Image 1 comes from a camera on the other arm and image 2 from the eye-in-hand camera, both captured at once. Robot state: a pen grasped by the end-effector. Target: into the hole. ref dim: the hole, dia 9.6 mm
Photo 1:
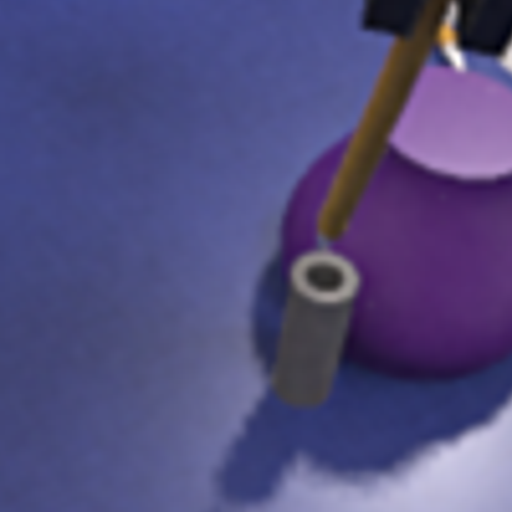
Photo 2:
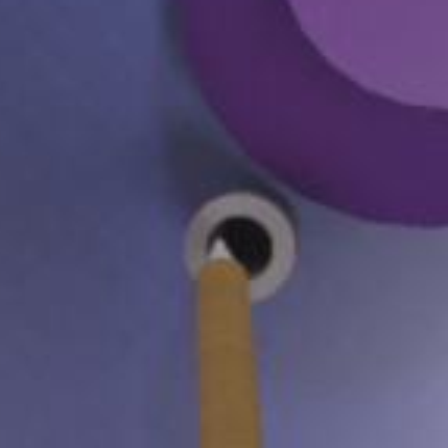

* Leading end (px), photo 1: [319, 251]
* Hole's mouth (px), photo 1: [325, 277]
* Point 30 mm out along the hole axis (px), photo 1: [344, 186]
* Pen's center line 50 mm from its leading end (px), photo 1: [366, 148]
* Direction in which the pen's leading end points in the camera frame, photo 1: [-0.06, 0.41, 0.91]
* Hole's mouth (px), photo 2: [239, 248]
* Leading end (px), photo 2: [219, 242]
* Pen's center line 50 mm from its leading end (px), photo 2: [228, 409]
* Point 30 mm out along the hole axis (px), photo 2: [225, 265]
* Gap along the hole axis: 7 mm
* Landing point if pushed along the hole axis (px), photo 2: [222, 239]
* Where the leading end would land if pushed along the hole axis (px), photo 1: [315, 271]

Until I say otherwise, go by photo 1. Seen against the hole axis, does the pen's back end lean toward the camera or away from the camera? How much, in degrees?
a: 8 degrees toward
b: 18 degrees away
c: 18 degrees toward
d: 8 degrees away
c

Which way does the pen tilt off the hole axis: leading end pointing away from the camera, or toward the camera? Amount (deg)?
Away, 18 degrees

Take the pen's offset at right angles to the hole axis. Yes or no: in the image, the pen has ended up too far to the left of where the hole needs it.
Yes

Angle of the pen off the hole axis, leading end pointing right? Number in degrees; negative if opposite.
-6

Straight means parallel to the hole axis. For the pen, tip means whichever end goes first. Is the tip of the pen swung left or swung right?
It's swung left.

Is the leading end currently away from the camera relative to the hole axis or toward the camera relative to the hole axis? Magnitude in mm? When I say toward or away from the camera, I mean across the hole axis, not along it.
Away, 1 mm

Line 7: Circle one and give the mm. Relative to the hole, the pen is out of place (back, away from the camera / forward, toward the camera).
Back, away from the camera, 1 mm
